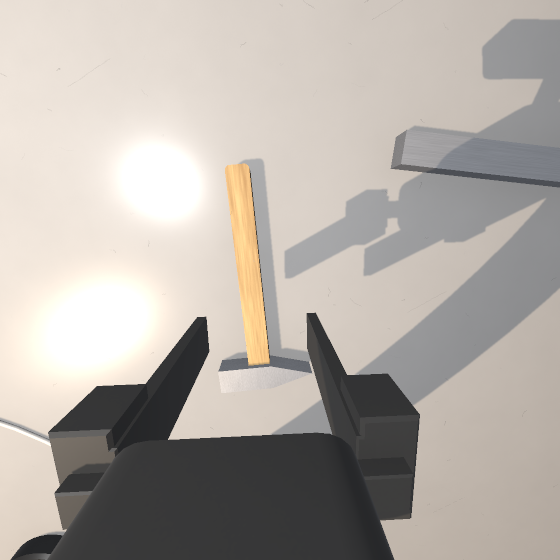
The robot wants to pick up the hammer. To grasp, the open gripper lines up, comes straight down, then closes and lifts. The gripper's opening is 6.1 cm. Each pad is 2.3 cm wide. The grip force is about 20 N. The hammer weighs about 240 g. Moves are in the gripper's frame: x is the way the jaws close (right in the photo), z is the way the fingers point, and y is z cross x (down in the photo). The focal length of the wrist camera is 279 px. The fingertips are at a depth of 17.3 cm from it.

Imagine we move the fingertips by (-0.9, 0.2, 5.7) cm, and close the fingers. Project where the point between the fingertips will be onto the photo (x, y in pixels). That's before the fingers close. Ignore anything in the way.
(249, 308)

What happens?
The fingers miss it, and close on air.
